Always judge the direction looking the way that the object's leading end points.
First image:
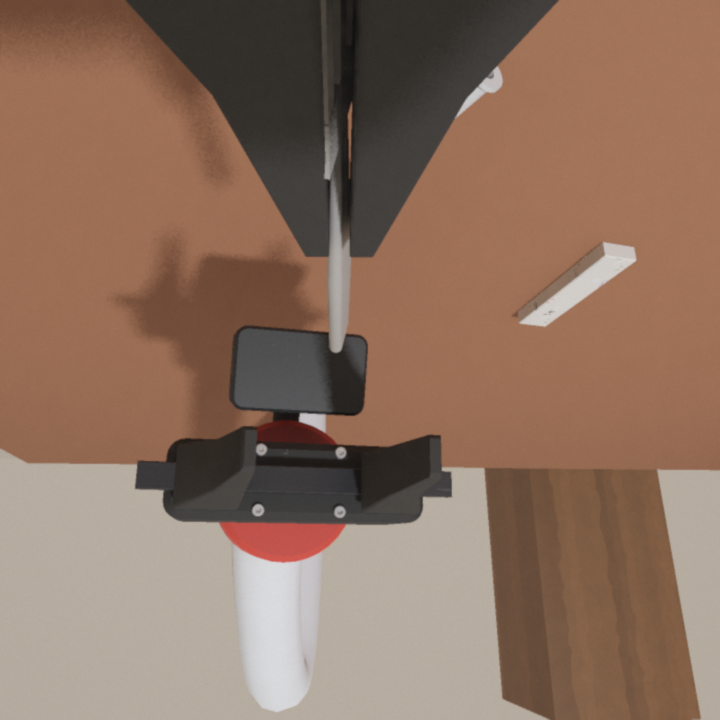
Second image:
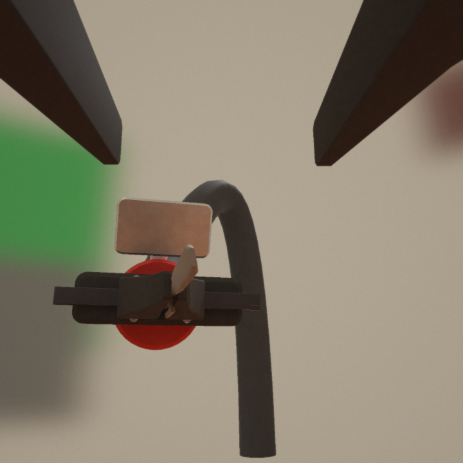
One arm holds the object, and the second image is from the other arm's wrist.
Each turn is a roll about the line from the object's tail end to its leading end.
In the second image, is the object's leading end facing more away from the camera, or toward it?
Toward

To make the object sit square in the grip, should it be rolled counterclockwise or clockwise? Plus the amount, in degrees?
13° counterclockwise

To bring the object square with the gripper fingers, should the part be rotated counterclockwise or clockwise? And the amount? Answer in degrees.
13° counterclockwise
